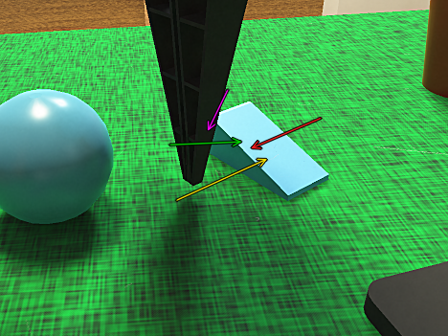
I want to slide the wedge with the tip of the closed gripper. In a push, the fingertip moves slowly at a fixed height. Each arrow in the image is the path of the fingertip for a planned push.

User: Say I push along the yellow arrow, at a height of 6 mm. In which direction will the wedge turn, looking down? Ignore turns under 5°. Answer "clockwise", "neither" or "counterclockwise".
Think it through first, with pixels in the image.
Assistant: The push goes from (176, 200) to (265, 159).
In the image, it goes mostly right.
The center of mass is at (256, 147).
The push's line passes below the center of mass.
Pushing right, below the center of mass, turns it counterclockwise.
Answer: counterclockwise
